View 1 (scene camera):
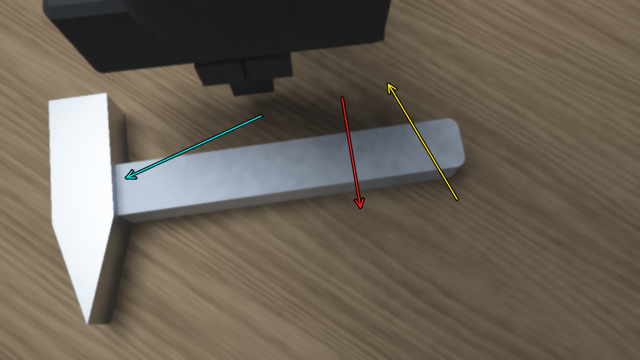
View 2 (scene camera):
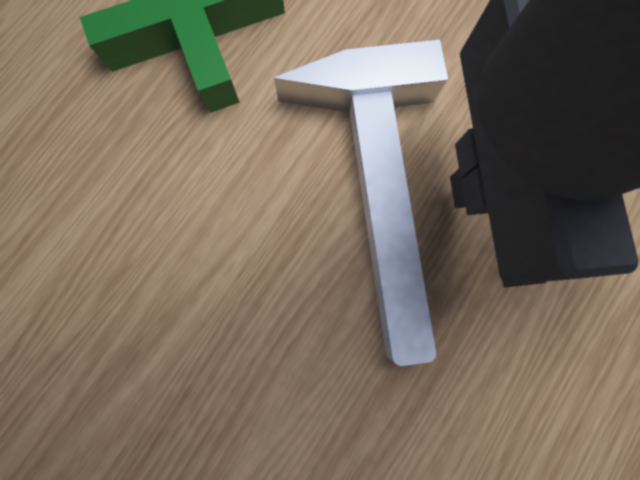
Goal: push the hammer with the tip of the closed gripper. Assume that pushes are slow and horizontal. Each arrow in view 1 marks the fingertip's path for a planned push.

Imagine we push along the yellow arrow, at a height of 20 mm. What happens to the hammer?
It slides, and turns counterclockwise by about 20° (seen from above).
